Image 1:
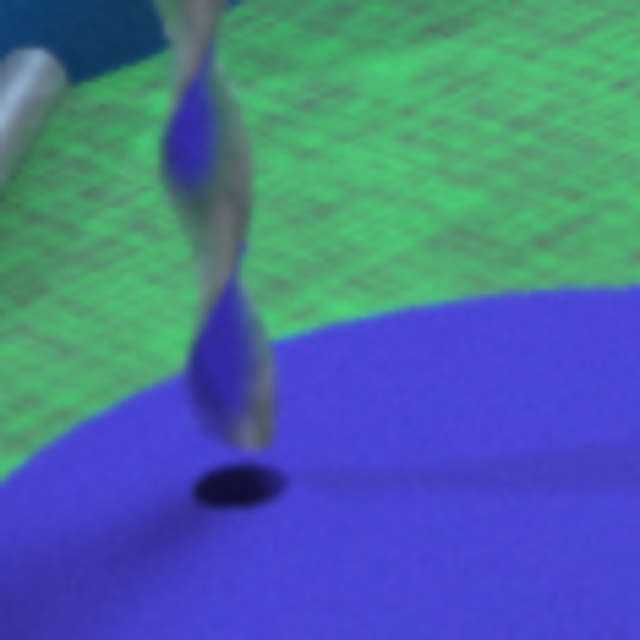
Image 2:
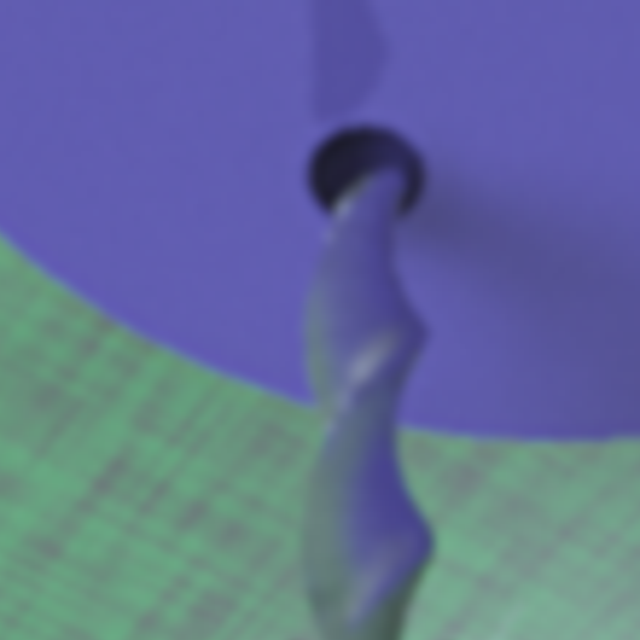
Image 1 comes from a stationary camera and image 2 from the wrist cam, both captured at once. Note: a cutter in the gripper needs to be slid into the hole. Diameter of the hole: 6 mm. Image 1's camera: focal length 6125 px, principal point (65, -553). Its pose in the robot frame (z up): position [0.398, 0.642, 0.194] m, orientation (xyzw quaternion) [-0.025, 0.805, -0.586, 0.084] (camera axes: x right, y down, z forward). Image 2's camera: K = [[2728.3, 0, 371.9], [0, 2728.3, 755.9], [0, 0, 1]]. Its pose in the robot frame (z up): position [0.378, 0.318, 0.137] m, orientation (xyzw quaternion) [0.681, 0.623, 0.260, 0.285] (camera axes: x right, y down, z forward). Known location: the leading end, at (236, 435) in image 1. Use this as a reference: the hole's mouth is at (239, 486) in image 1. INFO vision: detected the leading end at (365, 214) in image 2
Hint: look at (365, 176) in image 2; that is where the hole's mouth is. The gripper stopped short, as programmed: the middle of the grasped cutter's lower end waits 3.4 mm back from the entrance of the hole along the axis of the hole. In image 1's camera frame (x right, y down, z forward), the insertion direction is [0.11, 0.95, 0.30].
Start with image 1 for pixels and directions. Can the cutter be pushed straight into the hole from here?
Yes. It's lined up and straight, so push it straight in.
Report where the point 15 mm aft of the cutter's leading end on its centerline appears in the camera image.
(211, 210)
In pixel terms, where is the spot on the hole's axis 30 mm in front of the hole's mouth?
(190, 31)
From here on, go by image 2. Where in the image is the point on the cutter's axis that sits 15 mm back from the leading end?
(367, 407)
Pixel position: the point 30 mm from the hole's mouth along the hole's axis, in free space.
(364, 583)
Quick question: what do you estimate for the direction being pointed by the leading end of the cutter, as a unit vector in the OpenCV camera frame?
[-0.01, -0.71, 0.70]
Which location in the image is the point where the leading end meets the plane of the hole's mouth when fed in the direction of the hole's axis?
(365, 174)
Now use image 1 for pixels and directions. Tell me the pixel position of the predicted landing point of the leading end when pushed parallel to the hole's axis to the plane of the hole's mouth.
(241, 486)
